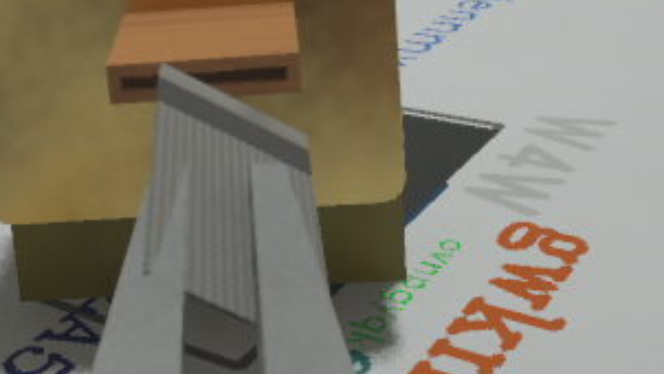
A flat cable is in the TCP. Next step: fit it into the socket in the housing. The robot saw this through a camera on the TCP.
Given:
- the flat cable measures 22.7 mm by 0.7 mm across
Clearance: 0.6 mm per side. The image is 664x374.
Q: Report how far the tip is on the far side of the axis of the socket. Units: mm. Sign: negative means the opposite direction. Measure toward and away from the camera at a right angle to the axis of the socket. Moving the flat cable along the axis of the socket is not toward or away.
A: -0.9
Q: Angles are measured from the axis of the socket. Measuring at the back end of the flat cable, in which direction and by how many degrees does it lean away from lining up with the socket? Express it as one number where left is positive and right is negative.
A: -3°
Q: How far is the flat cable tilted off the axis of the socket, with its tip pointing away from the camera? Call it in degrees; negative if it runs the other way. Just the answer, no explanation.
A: -7
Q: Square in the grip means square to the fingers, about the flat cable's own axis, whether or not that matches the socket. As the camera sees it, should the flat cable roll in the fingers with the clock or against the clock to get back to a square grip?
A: against the clock
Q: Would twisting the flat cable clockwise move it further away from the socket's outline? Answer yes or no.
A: Yes
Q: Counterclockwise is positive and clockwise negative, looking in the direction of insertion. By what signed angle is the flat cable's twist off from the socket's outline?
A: -34°
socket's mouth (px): (203, 78)
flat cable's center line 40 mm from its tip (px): (241, 289)
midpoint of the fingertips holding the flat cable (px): (218, 176)
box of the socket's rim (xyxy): [121, 66, 286, 90]
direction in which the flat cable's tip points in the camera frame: [0.00, -0.33, 0.94]
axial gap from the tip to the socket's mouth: 9.9 mm
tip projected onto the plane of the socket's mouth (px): (234, 75)
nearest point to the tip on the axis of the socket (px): (200, 104)
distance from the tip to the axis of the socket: 4.5 mm
